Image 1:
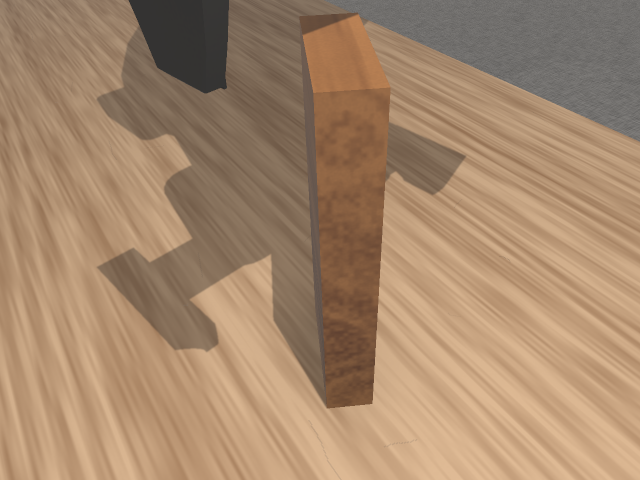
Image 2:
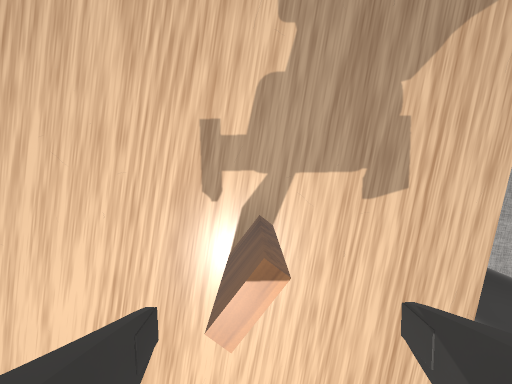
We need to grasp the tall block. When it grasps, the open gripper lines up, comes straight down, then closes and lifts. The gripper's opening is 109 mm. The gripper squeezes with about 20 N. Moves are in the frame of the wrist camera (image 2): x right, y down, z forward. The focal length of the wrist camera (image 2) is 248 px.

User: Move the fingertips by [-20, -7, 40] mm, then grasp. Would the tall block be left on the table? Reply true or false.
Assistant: false

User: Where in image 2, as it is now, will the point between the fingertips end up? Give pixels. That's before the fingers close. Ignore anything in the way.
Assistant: [241, 274]

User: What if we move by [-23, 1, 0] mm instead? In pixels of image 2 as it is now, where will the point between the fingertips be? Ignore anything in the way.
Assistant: [228, 324]

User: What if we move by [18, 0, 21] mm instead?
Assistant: [309, 300]

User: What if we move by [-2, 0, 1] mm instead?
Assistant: [275, 320]

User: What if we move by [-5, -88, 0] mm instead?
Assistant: [269, 125]
